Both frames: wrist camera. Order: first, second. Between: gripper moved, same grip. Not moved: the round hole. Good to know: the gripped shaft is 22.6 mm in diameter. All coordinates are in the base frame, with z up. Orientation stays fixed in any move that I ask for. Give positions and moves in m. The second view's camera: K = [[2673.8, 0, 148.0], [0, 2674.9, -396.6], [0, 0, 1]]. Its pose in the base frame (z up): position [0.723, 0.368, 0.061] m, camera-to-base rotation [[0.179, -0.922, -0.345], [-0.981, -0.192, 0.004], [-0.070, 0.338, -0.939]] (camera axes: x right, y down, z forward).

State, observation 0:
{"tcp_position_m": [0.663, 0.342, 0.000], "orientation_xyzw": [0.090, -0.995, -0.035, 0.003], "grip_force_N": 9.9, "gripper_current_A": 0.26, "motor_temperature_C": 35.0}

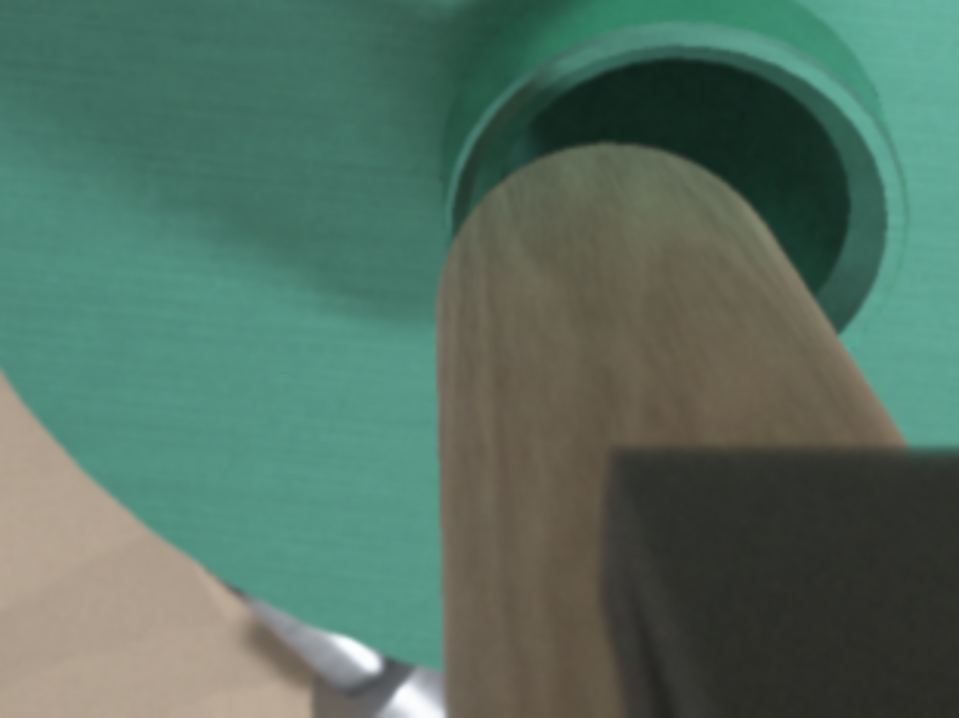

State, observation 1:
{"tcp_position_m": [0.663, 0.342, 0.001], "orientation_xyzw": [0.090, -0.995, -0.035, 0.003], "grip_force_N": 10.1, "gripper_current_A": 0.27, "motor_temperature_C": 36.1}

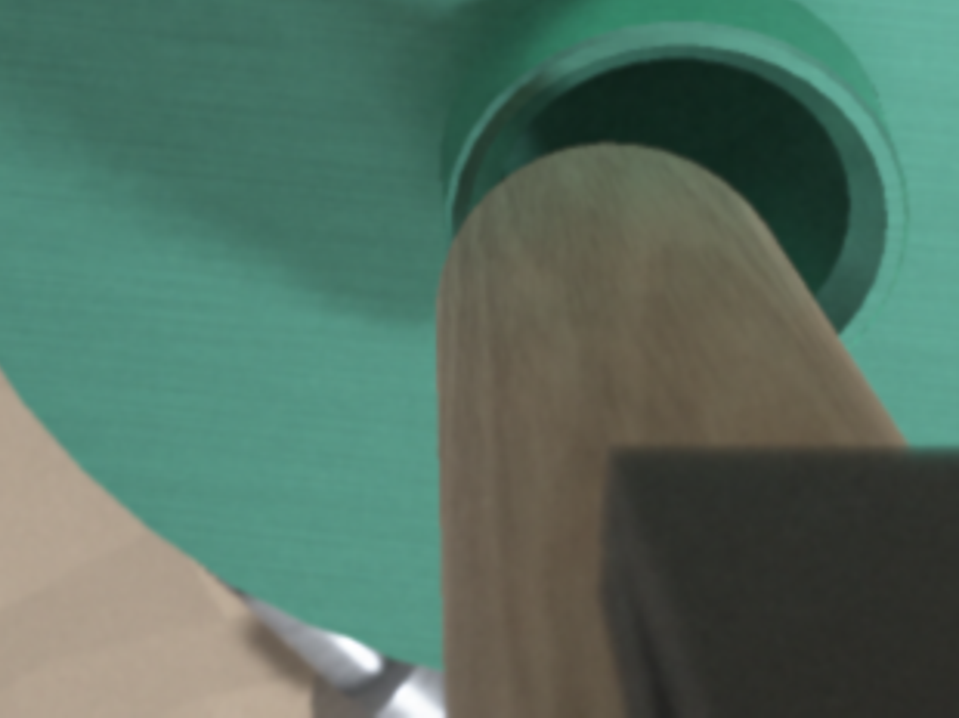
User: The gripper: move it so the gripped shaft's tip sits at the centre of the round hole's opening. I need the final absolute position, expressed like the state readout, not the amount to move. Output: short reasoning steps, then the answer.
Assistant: Now at [0.663, 0.342, 0.001]
Move by [0.005, -0.003, -0.005]
x: 0.663 + 0.005 = 0.668
y: 0.342 - 0.003 = 0.339
z: 0.001 - 0.005 = -0.004
Answer: [0.668, 0.339, -0.004]
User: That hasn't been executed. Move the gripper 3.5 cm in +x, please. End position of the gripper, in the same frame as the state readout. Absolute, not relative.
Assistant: [0.698, 0.342, 0.001]
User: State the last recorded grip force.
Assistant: 10.1 N
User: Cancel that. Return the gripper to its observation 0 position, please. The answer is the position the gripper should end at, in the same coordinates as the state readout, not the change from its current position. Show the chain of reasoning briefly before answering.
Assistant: Now at [0.663, 0.342, 0.001]
Move by [0.000, 0.000, -0.001]
x: 0.663 + 0.000 = 0.663
y: 0.342 + 0.000 = 0.342
z: 0.001 - 0.001 = 0.000
Answer: [0.663, 0.342, 0.000]
